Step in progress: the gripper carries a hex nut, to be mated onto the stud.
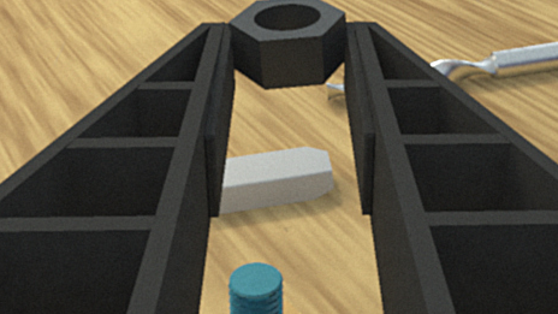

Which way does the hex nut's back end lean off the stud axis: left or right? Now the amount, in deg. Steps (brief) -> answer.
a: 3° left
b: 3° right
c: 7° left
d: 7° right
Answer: Leading end at [290, 65]
10 mm back along its center line: [286, 8]
If it were straight, that would be at [290, 6]
The difference has a component of 3.9 px left
At about 6.4 px/mm, that's 3.9 / 6.4 = 0.6 mm
Its back end leans asin(0.6 / 10) = 3° that way, so its leading end points right
Answer: a
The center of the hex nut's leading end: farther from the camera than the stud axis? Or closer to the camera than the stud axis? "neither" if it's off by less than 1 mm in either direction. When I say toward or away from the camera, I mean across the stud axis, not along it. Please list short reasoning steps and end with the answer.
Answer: Leading end at [290, 65], stud at [255, 278]
Gap along the axis ≈ 41.2 mm
Pushed straight on, it lands at [292, 271]
Its miss has a component of 6.0 px farther from the camera
Scale that way ≈ 3.58 px/mm
Offset = 6.0 / 3.58 = 1.7 mm
Answer: farther
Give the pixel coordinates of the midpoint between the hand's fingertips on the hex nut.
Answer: [289, 55]
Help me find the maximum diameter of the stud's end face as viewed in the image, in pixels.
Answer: 53
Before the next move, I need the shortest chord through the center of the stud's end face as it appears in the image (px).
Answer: 34
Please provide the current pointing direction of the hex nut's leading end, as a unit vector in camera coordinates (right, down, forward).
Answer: [0.05, 0.89, 0.45]
